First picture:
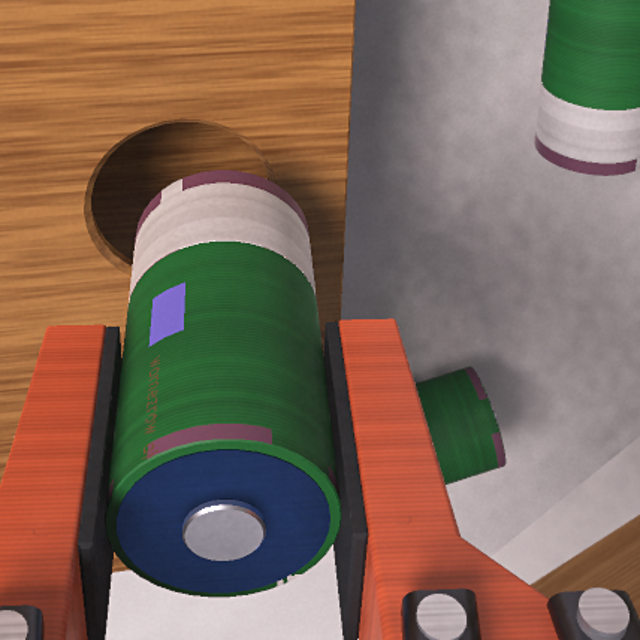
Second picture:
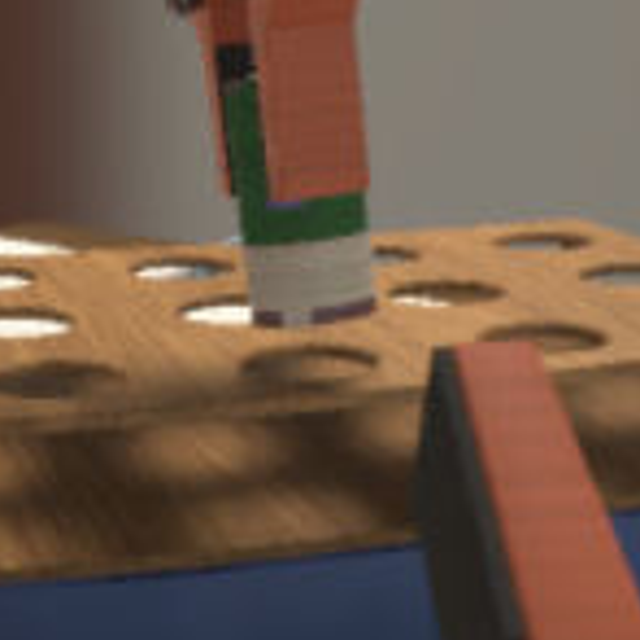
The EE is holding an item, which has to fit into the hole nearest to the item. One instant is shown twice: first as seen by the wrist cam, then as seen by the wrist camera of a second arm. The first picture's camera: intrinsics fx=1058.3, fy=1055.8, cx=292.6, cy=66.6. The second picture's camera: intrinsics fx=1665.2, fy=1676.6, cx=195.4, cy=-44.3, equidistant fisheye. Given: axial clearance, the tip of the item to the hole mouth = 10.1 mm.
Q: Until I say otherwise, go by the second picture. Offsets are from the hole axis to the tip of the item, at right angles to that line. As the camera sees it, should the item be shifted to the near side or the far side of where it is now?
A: the far side

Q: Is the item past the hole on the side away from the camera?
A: No

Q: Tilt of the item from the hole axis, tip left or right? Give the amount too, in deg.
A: Right, 6°

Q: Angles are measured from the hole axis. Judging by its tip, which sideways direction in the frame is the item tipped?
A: Right

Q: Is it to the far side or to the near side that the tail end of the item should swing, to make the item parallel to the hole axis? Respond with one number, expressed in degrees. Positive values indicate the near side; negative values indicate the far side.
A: 5

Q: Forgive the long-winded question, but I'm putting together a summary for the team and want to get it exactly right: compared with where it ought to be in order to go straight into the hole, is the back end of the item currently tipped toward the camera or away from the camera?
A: Away
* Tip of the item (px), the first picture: (222, 239)
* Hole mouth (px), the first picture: (182, 205)
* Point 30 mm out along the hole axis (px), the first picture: (201, 323)
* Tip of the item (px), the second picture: (314, 318)
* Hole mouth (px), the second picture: (308, 360)
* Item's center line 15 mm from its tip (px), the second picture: (306, 245)
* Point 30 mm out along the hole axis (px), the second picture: (308, 217)
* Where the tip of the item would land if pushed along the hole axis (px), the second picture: (314, 366)
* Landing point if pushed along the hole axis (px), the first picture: (215, 204)
